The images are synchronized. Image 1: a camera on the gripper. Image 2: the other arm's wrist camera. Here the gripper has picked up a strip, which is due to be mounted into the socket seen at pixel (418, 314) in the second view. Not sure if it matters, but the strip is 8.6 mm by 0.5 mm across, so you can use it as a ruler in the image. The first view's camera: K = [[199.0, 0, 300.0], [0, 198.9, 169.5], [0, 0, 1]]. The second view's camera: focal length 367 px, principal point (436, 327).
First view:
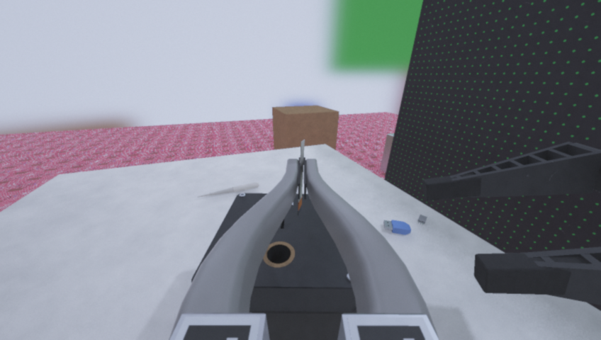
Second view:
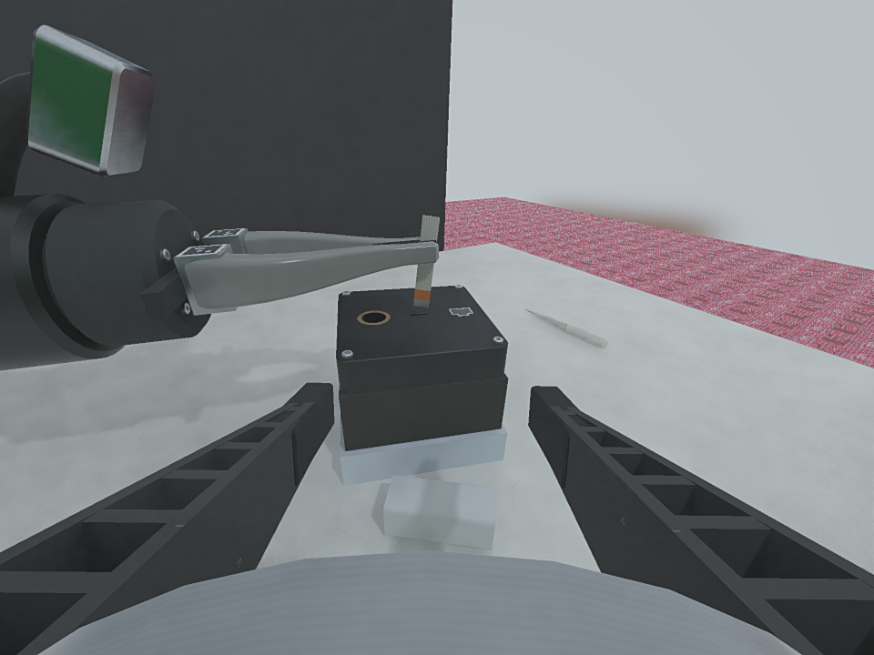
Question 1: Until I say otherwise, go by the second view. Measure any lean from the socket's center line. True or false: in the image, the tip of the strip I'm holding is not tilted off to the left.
False

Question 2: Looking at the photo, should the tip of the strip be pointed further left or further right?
It should be pointed further right.

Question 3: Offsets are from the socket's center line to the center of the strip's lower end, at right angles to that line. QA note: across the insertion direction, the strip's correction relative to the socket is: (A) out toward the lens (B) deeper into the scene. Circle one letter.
B

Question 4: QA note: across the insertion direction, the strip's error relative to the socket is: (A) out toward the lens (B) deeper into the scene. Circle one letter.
A

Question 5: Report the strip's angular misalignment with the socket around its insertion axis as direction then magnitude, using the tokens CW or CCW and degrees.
CW 14

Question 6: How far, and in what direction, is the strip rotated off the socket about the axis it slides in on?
14 degrees clockwise

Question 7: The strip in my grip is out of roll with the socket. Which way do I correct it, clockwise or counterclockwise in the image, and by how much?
Counterclockwise, by 14°.

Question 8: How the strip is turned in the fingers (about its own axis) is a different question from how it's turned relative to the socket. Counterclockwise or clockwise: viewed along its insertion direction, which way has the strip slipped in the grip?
It has slipped clockwise in the grip.

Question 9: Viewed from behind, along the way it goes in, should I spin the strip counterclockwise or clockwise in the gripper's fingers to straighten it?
counterclockwise

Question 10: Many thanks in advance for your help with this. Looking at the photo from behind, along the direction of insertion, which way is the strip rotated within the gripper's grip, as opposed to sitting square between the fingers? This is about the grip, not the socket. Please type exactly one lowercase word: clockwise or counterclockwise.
clockwise

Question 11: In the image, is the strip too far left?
No

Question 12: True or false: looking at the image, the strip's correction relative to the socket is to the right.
False
